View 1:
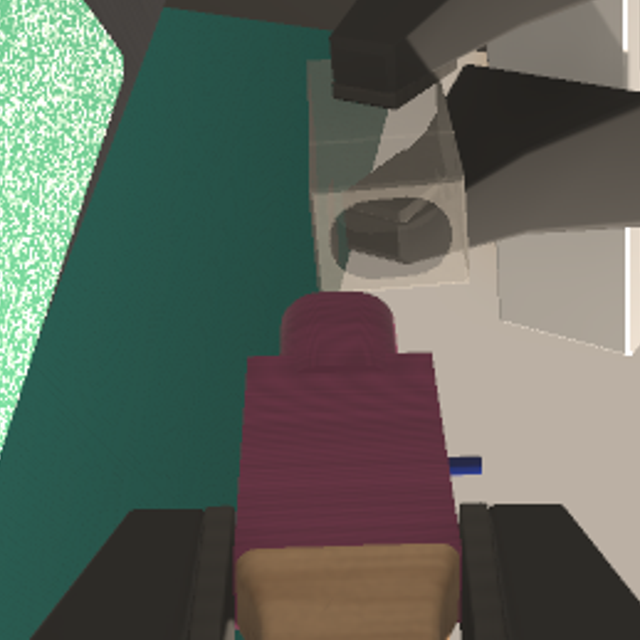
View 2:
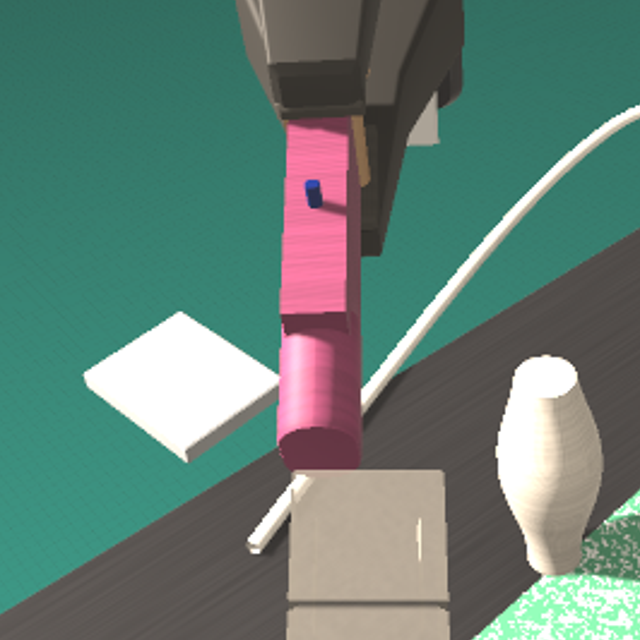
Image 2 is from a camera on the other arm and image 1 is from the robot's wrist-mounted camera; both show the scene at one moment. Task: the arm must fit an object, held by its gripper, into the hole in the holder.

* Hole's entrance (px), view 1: [390, 238]
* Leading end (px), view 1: [337, 323]
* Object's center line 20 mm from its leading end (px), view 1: [342, 444]
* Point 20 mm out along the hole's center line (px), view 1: [403, 340]
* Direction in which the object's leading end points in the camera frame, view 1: [-0.06, -0.34, 0.94]
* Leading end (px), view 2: [319, 453]
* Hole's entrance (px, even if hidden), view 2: [368, 508]
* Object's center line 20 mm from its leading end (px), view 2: [323, 279]
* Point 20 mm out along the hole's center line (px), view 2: [368, 317]
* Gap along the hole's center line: 8 mm
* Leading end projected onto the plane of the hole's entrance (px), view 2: [318, 536]
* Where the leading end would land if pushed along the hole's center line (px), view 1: [336, 281]
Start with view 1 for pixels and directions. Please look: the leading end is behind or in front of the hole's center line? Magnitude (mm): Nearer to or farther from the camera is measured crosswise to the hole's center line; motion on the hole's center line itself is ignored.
5 mm behind
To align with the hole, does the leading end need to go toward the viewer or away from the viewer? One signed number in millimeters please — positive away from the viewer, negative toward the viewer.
-5
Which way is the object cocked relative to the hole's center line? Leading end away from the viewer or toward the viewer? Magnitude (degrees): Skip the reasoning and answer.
0°
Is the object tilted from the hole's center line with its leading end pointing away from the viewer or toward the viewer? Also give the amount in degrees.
0°
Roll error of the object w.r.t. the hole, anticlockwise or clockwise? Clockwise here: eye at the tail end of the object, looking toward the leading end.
Clockwise
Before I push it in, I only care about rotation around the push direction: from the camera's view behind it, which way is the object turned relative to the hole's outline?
Clockwise
